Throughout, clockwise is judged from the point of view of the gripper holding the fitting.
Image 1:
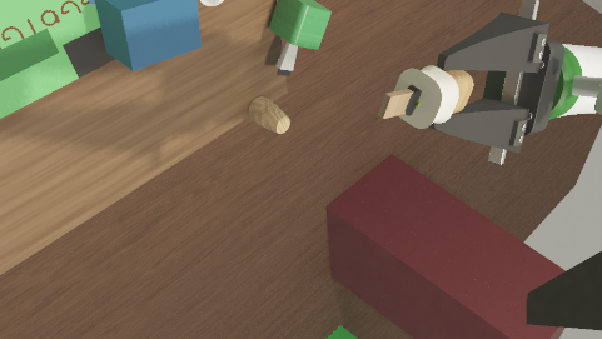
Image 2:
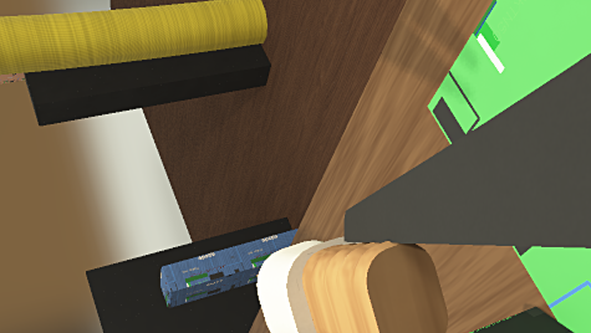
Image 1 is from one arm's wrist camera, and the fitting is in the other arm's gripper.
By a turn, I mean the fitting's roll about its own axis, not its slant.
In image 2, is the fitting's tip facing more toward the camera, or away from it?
Away
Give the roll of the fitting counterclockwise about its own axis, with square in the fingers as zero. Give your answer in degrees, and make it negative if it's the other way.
16
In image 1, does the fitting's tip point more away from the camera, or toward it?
Toward
